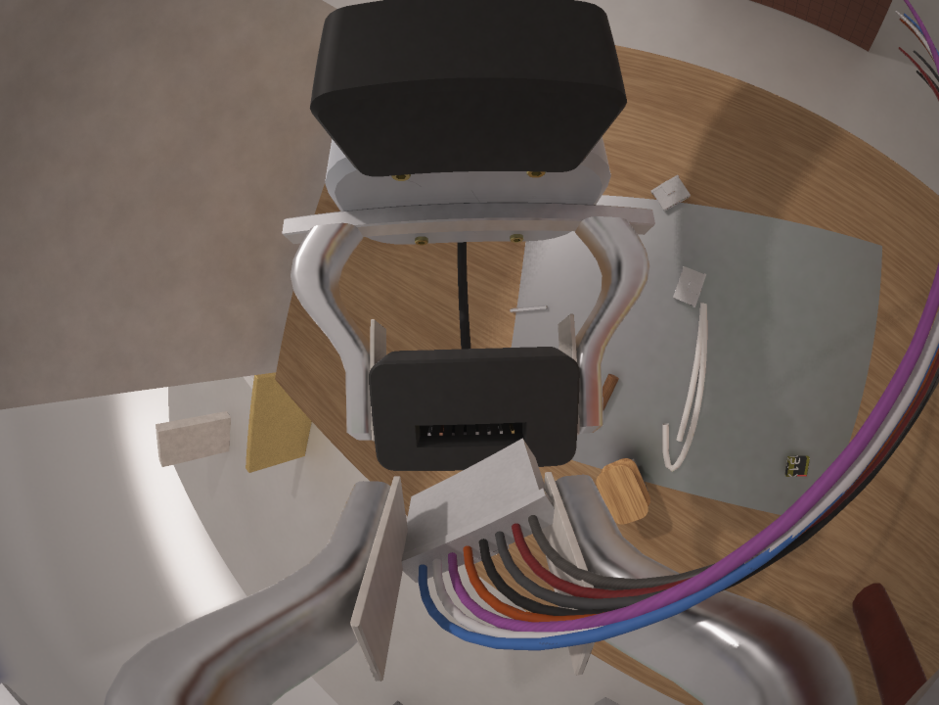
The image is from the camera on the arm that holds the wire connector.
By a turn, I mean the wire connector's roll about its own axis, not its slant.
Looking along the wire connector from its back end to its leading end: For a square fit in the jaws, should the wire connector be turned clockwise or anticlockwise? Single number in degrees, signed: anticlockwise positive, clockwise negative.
-30
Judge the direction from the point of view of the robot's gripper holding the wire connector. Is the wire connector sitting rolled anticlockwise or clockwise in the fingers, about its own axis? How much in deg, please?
30 deg anticlockwise
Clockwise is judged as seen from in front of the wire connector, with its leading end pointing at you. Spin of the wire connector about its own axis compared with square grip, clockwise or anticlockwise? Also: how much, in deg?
30 deg clockwise
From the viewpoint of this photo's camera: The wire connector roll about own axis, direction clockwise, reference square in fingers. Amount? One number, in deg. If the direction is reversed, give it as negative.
-30
